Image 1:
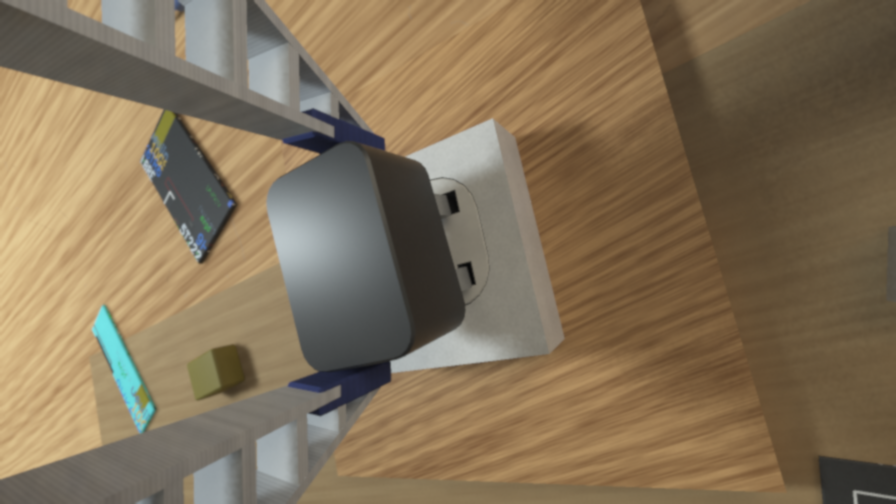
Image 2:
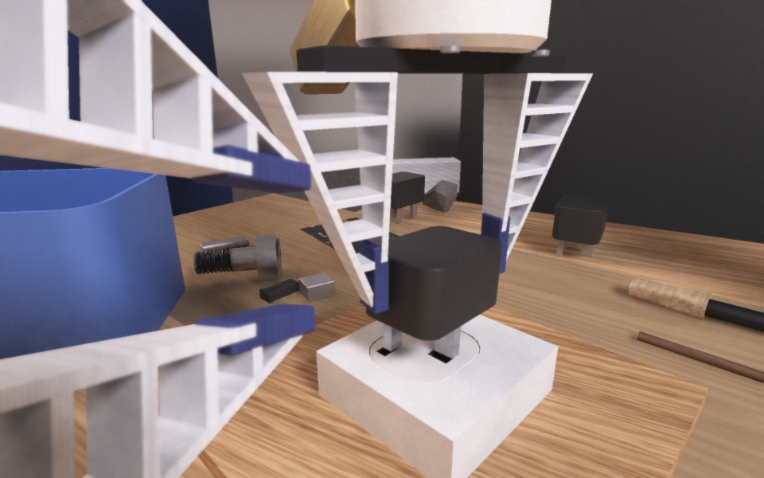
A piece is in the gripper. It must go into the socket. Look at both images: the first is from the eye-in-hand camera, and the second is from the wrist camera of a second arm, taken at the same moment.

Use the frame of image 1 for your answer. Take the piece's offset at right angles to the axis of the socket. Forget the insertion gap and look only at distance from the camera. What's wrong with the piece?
Too far from the camera.
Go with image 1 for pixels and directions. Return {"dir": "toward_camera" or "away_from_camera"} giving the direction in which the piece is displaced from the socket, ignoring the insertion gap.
{"dir": "away_from_camera"}
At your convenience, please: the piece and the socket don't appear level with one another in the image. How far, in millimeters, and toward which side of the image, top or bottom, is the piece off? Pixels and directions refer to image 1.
Toward the bottom, 1.7 mm
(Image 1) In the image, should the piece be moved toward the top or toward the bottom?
Top
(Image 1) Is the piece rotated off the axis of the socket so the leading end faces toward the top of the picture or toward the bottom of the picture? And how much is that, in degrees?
3 degrees up
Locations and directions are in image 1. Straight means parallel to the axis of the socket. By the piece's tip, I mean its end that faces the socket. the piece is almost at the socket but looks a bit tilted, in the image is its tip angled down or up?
its tip is angled up.
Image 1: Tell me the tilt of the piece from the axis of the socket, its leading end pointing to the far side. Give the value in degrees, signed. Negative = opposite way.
1
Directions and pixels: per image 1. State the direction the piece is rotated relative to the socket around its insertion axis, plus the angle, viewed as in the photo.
counterclockwise, 2°
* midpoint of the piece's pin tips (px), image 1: (427, 251)
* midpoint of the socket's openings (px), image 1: (431, 246)
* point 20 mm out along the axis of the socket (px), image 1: (393, 245)
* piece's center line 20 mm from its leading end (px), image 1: (389, 255)
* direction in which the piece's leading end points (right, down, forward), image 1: [0.46, -0.05, 0.89]
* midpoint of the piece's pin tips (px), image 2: (430, 345)
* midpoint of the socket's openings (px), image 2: (424, 348)
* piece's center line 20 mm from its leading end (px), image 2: (433, 297)
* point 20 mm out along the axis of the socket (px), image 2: (426, 301)
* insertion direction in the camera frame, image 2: [0.01, 0.94, 0.33]
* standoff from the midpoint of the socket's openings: 0.9 mm
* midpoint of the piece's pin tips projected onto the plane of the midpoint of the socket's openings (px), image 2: (430, 348)
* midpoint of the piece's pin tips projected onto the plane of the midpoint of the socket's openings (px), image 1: (429, 251)
